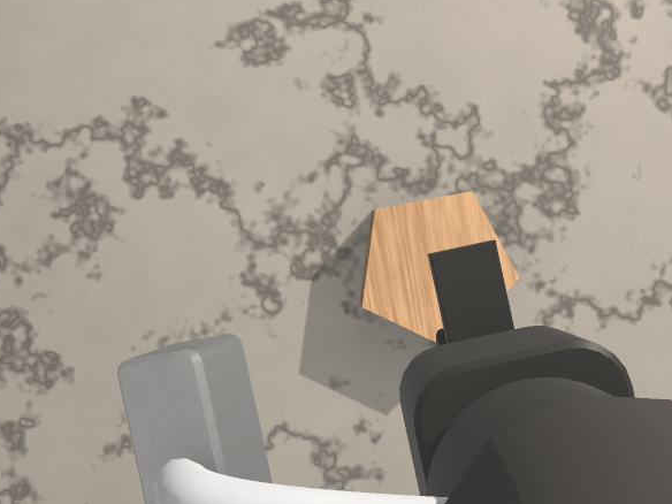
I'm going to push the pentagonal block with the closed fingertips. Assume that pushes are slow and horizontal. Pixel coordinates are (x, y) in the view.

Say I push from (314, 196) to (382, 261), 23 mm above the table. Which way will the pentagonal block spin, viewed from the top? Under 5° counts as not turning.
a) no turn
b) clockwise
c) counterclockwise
c
